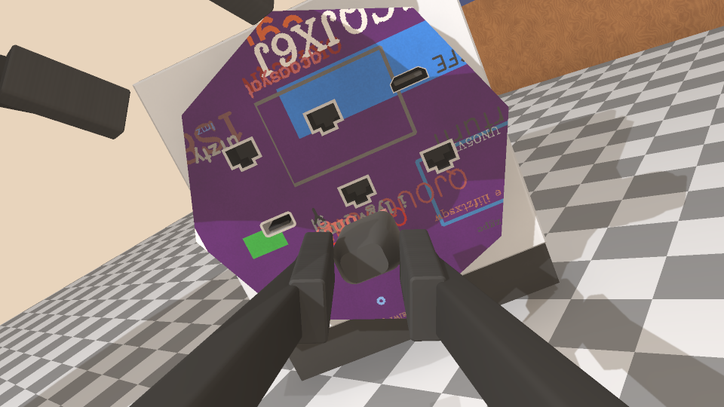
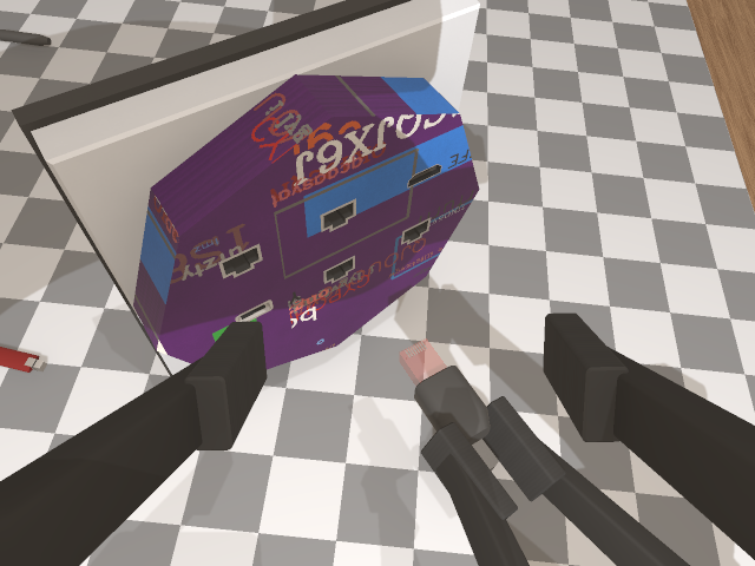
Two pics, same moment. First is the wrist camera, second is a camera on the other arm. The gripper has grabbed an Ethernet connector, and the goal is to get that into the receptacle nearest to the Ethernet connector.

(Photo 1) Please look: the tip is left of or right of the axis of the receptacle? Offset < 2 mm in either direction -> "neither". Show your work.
Tip at [374, 223], receptacle at [357, 190]
Gap along the axis ≈ 42.3 mm
Pushed straight in, it lands at [371, 191]
Its miss has a component of 14.3 px right
Scale that way ≈ 2.42 px/mm
Offset = 14.3 / 2.42 = 5.9 mm
Answer: right
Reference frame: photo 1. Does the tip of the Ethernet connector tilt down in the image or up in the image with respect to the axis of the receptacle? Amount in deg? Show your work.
Tip at [374, 223]
30 mm back along its center line: [367, 251]
If it were straight, that would be at [377, 257]
The difference has a component of 4.9 px up in the image
At about 3.34 px/mm, that's 4.9 / 3.34 = 1.5 mm
Its back end leans asin(1.5 / 30) = 3° that way, so its tip points down in the image
Answer: down, 3°
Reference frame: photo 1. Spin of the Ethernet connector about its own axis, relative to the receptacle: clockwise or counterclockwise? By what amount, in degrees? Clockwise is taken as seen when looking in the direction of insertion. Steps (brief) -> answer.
Across its tip, its midline runs from [358, 230] to [389, 216]
Matched to the receptacle, that would run from [358, 229] to [390, 217]
So it's rolled about 2° counterclockwise
Answer: counterclockwise, 2°
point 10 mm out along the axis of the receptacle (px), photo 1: [357, 197]
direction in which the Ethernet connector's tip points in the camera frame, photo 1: [0.10, -0.23, 0.97]
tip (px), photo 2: [412, 349]
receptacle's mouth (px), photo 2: [339, 269]
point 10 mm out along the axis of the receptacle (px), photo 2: [353, 288]
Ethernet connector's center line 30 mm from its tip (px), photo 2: [458, 415]
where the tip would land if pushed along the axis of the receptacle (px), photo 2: [350, 268]
